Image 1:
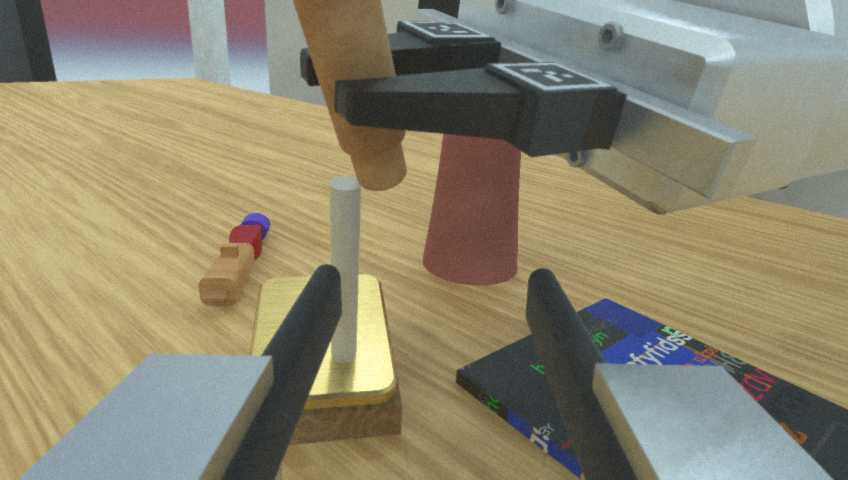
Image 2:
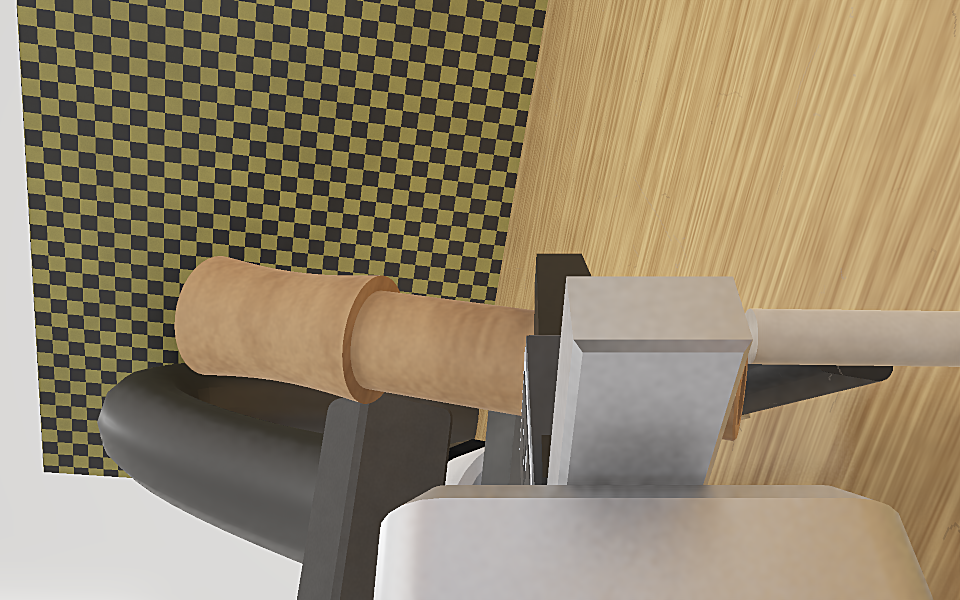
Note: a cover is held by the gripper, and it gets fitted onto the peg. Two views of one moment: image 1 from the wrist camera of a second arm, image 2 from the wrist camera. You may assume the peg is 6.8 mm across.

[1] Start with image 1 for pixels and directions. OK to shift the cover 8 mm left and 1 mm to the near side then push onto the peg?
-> No. Tilt the cover's back end 14° right and 16° to the far side, pivoting on its leading end. Then make that move, and guide it straight on.
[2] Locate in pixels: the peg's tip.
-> x=345, y=183
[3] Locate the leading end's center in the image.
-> x=382, y=174
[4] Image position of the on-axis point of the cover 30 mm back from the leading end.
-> x=349, y=47
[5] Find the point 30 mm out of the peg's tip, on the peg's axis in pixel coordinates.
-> x=346, y=37
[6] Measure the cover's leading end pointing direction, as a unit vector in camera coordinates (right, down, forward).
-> [0.13, 0.64, 0.76]
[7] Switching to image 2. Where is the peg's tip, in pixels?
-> x=749, y=336
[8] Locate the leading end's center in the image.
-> x=741, y=395
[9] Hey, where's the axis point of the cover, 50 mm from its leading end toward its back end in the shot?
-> x=370, y=338
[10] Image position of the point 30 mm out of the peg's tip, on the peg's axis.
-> x=505, y=333
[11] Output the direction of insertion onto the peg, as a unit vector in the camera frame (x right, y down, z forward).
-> [1.00, 0.01, -0.01]
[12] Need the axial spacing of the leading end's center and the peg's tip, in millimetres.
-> 2 mm
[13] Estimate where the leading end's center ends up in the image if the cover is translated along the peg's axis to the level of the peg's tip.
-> x=758, y=395
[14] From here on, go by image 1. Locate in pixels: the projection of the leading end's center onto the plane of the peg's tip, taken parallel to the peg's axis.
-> x=381, y=182
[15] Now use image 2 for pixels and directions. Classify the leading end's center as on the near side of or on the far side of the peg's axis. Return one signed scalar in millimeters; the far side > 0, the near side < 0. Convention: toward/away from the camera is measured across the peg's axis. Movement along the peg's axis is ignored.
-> -3
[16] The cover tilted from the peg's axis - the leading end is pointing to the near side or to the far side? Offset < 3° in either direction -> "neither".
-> Near side
